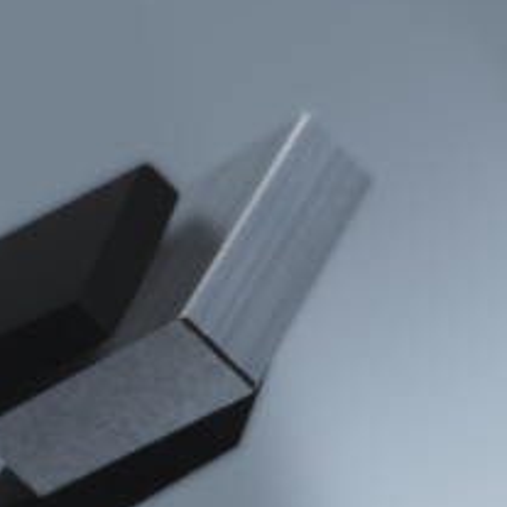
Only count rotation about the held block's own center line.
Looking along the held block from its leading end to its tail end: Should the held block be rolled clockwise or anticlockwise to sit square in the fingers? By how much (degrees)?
4° anticlockwise

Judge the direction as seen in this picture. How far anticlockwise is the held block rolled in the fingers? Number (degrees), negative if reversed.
-4

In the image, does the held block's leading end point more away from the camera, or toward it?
toward

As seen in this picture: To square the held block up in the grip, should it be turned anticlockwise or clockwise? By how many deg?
4° anticlockwise

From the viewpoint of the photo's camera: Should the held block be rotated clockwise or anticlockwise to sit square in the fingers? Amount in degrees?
4° anticlockwise
